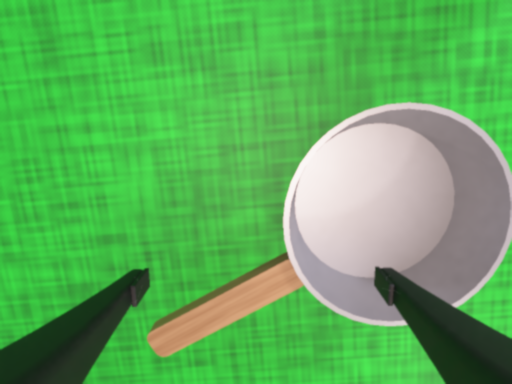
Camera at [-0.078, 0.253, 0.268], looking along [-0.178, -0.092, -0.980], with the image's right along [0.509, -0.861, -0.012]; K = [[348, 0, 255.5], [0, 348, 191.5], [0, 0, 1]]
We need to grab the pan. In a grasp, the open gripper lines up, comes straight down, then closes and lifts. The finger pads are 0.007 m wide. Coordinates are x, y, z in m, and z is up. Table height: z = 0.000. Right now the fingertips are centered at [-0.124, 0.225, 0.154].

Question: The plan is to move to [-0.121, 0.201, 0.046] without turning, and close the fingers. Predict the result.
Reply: It swings in the fingers, since they grip too far from its center of mass.

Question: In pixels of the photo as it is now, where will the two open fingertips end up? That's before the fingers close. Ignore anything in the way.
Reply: [234, 220] and [354, 219]

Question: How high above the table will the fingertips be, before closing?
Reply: 0.046 m

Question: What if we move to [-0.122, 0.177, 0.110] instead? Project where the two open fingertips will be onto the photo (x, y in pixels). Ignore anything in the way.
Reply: [267, 283] and [429, 282]

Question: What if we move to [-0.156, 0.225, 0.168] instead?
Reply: [92, 373] and [332, 373]

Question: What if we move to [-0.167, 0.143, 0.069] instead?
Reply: [275, 335] and [400, 335]

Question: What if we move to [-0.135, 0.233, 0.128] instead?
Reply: [140, 263] and [325, 261]

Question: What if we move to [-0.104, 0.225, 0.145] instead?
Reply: [181, 223] and [398, 222]

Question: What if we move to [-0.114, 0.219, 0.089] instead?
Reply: [206, 215] and [355, 213]

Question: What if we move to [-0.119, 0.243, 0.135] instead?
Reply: [131, 227] and [329, 225]

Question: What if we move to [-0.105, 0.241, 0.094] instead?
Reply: [175, 181] and [330, 179]
